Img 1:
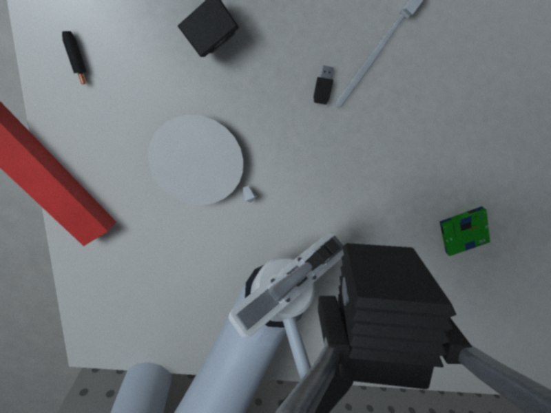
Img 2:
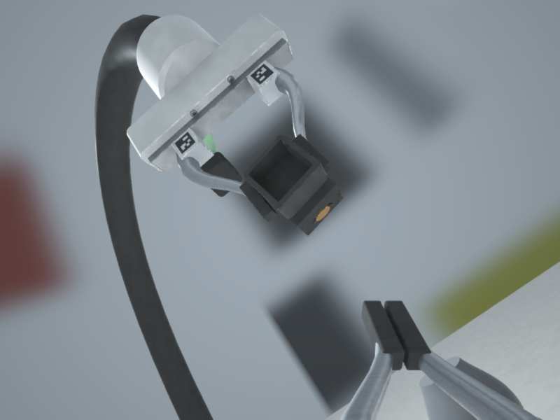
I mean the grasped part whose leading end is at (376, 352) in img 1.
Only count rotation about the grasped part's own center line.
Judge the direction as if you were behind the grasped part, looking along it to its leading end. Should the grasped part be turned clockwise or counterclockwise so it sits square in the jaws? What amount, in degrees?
counterclockwise, 7°
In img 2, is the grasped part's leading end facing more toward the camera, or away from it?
toward
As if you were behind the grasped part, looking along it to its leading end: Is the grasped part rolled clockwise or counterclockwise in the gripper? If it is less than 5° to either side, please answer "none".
clockwise
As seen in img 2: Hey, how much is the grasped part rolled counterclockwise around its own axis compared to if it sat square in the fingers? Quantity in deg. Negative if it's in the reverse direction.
7
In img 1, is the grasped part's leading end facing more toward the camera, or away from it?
away
